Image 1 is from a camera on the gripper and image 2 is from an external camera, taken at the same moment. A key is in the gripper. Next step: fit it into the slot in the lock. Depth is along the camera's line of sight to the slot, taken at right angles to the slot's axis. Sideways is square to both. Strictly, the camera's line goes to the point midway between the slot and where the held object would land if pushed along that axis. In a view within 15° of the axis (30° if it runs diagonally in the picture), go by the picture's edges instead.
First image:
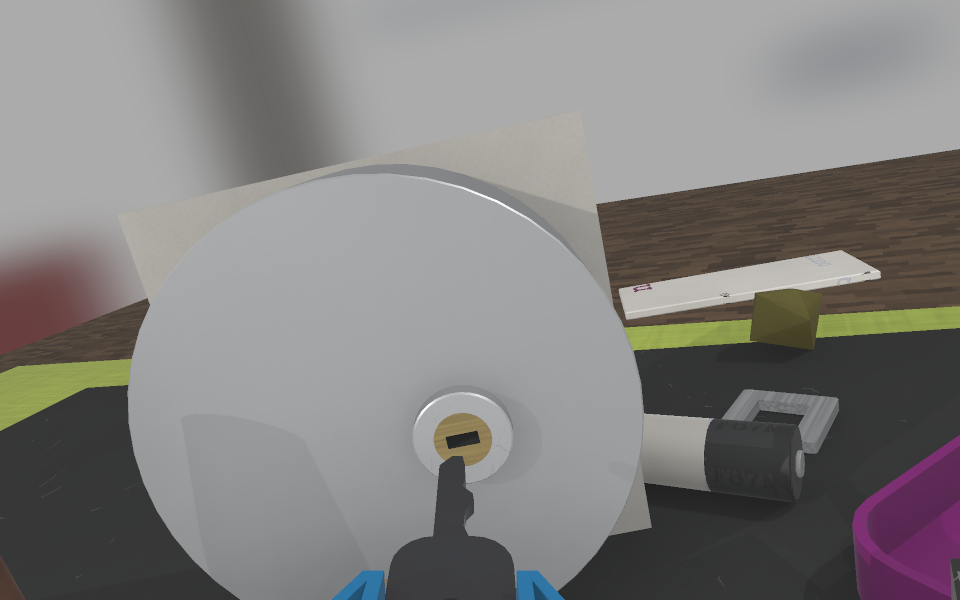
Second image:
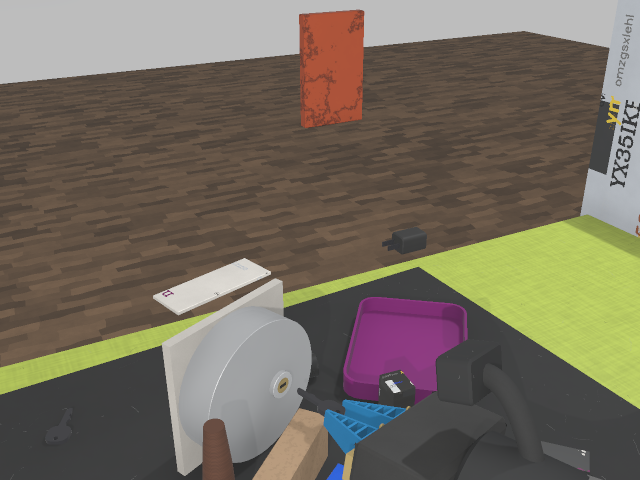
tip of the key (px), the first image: [457, 461]
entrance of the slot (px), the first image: [462, 439]
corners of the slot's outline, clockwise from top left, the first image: [445, 436], [477, 430], [480, 442], [448, 449]
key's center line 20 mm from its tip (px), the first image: [454, 533]
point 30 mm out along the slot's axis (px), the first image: [458, 524]
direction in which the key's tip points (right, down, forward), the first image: [-0.01, -0.34, 0.94]
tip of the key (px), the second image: [297, 389]
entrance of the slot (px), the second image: [283, 385]
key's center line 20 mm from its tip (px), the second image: [318, 402]
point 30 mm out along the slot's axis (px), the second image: [313, 401]
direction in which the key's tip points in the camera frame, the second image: [-0.77, -0.35, 0.53]
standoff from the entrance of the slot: 0.015 m
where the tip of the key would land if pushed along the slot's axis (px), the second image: [283, 381]
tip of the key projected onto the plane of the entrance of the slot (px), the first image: [459, 426]
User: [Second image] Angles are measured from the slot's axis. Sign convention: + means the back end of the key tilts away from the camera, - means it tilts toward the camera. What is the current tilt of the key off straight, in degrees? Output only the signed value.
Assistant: +3.0
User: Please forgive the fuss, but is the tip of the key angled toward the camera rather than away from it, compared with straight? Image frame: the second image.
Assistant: Yes
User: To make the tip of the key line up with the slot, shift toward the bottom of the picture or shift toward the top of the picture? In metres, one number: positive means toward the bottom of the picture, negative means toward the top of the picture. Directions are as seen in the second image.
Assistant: 0.002
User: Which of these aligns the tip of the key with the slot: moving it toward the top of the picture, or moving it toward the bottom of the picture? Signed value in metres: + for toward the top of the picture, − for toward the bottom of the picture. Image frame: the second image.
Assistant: -0.002
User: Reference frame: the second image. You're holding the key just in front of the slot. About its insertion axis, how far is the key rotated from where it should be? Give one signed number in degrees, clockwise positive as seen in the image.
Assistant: +12.4°
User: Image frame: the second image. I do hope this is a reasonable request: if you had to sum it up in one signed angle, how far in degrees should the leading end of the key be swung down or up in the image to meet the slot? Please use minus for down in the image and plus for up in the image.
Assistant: -3.9°
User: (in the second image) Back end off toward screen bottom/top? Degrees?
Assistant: Toward screen bottom, 3.9°
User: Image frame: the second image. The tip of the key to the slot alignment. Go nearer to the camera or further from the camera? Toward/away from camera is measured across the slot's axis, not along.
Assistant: further
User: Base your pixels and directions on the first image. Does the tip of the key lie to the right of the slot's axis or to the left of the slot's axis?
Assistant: left
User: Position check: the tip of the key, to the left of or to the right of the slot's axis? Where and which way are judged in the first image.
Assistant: left
